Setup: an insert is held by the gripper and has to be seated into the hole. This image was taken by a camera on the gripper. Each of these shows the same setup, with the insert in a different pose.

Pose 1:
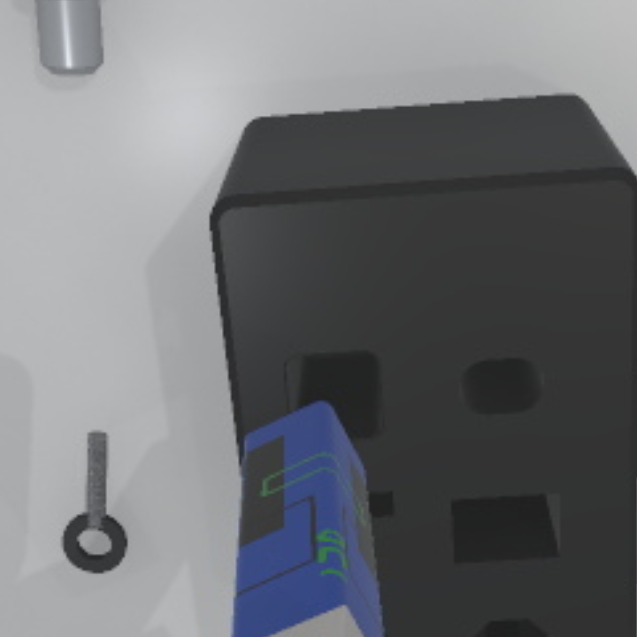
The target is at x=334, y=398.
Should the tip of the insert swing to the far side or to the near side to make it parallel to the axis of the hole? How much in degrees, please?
near side, 1°
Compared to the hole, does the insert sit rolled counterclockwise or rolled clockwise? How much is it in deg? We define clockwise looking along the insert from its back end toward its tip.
counterclockwise, 21°
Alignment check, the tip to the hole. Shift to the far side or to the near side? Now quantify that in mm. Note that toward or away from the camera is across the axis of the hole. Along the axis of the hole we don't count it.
near side, 0.6 mm
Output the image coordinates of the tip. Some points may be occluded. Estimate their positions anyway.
x=304, y=455

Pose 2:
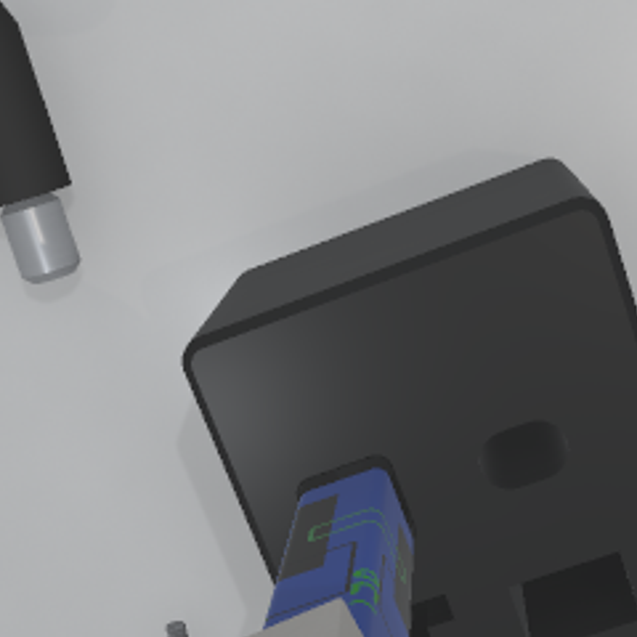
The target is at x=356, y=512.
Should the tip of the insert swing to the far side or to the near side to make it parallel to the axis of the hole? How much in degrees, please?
0°
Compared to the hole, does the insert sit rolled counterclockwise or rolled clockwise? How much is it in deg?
0°
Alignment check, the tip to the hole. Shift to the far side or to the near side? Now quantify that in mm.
far side, 0.1 mm
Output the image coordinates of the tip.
x=356, y=520

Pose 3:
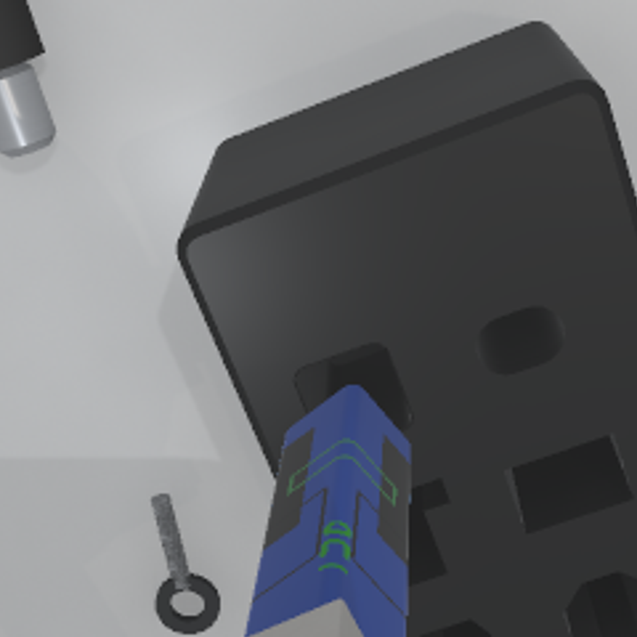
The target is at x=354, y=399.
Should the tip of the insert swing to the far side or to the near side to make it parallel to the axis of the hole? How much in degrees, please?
far side, 2°
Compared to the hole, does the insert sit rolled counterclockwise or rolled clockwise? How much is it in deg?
counterclockwise, 19°
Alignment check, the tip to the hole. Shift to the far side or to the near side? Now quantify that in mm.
near side, 1.4 mm
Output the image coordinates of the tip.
x=348, y=440

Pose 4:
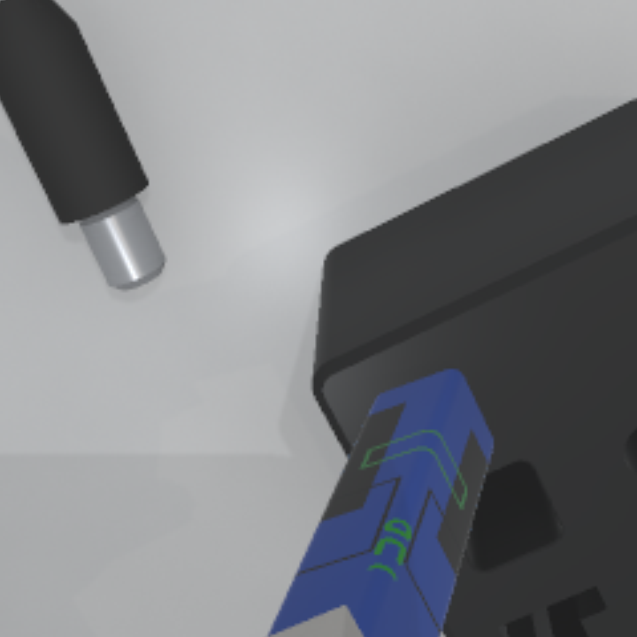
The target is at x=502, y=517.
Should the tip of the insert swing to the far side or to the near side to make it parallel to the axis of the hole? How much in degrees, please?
far side, 3°
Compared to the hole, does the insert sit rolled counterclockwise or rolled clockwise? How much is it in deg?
clockwise, 1°
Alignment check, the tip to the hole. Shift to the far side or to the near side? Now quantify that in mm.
far side, 16.8 mm
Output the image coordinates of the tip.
x=435, y=420

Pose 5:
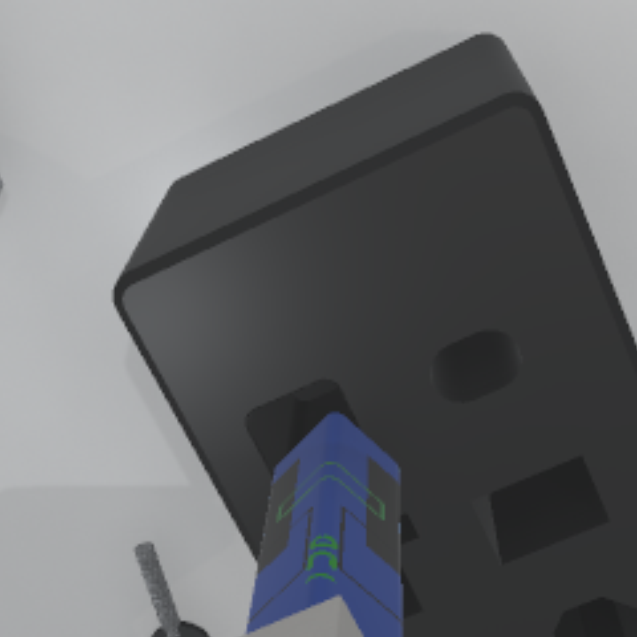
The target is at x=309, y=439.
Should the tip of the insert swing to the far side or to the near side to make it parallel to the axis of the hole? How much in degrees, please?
near side, 1°
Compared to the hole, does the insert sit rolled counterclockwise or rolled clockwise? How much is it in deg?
counterclockwise, 21°
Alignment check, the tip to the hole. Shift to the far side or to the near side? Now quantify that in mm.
near side, 3.1 mm
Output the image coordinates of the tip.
x=337, y=469

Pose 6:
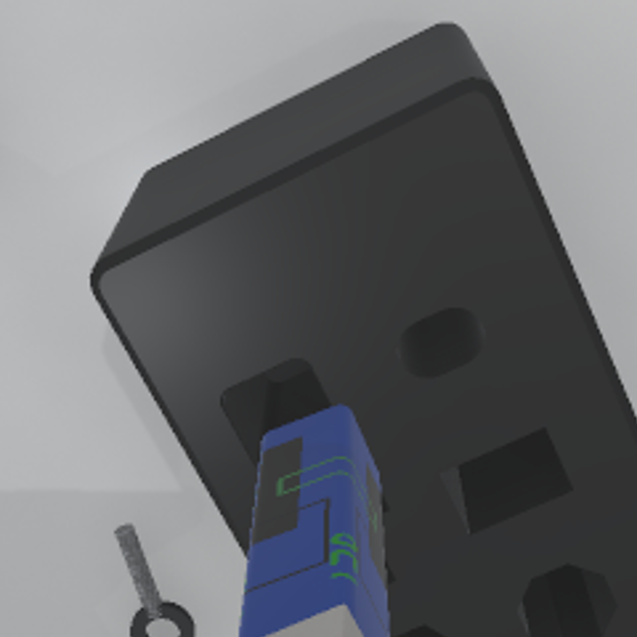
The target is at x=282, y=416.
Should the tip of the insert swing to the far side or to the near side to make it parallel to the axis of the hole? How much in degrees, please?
0°
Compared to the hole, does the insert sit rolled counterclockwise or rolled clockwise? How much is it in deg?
clockwise, 3°
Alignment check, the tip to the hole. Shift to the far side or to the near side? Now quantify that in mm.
near side, 1.3 mm
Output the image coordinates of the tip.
x=321, y=457

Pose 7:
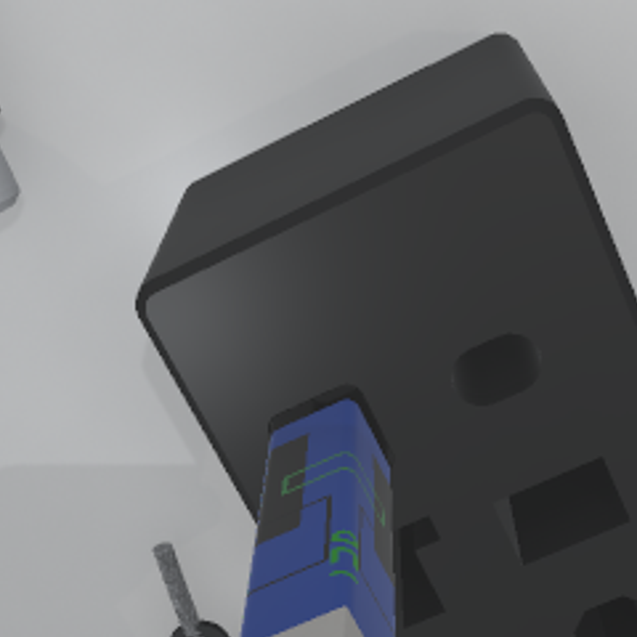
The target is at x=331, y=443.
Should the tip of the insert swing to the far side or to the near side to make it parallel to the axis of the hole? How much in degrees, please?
0°
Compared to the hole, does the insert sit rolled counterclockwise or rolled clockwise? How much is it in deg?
0°
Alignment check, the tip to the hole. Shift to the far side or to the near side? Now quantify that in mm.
0.0 mm
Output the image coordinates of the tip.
x=330, y=453
